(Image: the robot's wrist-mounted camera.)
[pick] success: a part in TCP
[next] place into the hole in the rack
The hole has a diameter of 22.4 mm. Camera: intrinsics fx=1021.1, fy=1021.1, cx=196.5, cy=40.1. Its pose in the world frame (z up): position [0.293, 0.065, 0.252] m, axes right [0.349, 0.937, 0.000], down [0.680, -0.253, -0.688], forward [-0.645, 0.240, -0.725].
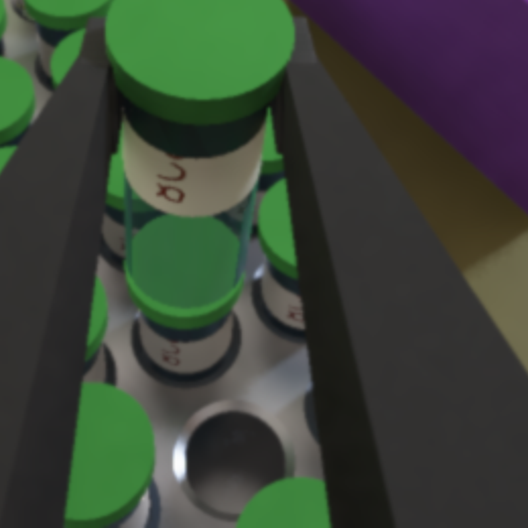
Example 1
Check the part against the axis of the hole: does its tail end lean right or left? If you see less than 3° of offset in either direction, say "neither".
neither
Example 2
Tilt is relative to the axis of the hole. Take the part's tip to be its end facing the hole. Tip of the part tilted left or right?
Left
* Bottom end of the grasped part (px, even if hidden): (185, 256)
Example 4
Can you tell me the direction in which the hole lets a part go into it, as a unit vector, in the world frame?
[0.00, 0.00, -1.00]
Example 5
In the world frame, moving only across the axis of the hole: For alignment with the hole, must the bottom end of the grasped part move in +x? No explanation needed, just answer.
Yes
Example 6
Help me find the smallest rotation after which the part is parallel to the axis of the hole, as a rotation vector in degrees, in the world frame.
[2, -1, 0]
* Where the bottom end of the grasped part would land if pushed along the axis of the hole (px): (188, 413)
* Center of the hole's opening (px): (234, 458)
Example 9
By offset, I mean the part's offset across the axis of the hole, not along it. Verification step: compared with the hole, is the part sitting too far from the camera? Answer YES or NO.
YES
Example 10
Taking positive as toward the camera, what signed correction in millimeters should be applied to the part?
+9.6 mm
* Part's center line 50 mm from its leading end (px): (197, 69)
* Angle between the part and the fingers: 67°
